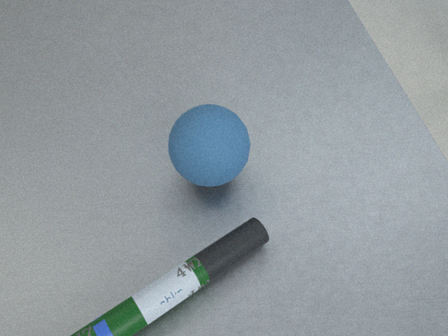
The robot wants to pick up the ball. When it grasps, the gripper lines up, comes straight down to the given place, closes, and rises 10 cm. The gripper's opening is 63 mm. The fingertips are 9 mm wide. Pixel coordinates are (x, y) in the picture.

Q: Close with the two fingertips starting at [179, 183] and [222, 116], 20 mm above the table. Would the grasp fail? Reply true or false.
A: false
